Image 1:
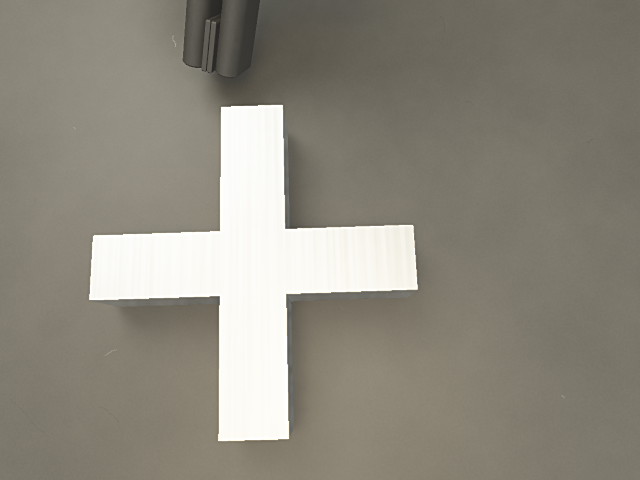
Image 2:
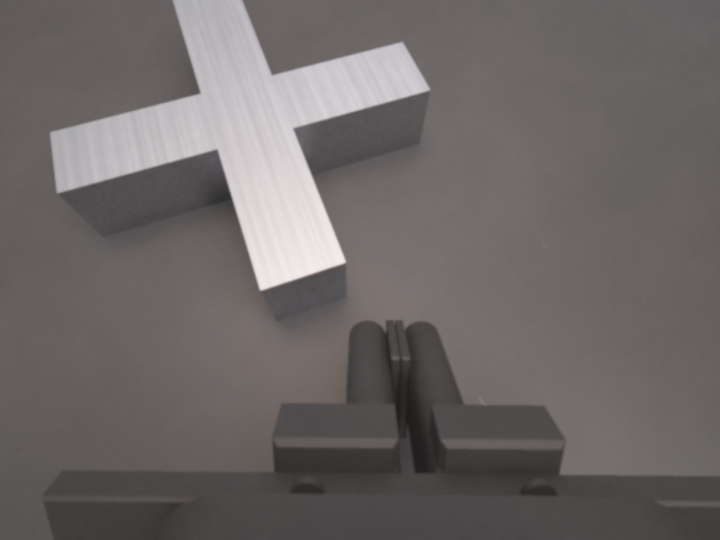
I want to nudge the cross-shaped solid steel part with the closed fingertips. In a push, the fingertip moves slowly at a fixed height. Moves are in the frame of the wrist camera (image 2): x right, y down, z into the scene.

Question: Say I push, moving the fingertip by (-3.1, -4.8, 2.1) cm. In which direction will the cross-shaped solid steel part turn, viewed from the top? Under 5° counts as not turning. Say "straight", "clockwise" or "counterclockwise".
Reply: straight

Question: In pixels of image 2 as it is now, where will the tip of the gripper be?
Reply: (291, 195)
